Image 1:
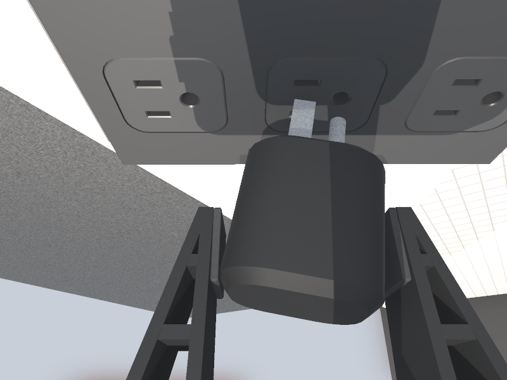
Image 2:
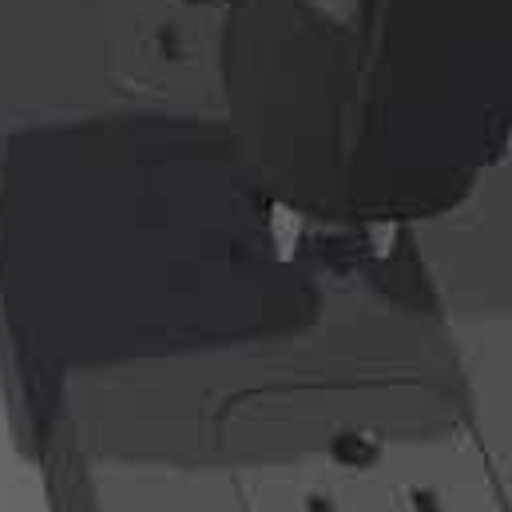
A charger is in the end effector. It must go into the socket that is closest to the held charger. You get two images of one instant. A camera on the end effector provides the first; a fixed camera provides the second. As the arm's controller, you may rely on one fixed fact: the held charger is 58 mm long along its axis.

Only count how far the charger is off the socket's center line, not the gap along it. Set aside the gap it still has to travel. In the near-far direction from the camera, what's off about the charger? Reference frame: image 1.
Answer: It's too far from the camera.

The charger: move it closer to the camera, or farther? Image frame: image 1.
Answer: Closer

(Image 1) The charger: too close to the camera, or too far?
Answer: Too far

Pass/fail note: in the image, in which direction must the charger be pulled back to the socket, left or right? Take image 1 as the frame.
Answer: Right

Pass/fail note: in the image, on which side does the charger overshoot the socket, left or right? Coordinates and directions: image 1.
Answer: Left

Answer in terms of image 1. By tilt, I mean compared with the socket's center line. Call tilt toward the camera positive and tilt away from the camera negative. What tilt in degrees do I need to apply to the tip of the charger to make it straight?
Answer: +3°

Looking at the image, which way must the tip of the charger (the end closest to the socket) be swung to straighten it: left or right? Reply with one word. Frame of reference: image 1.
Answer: left
